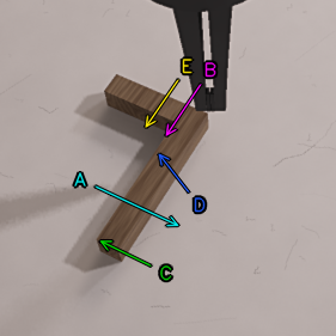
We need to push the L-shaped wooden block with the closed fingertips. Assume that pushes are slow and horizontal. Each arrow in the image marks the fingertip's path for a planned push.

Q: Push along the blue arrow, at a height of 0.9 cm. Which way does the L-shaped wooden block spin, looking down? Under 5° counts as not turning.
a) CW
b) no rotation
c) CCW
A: b
